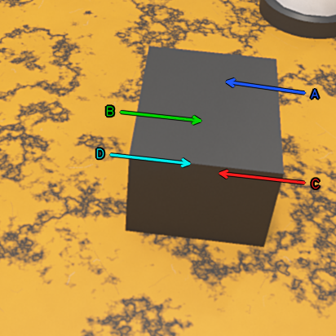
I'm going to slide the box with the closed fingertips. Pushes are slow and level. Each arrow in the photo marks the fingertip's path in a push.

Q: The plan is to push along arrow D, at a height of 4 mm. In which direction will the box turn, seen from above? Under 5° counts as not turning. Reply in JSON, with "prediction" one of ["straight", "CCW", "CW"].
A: {"prediction": "CW"}
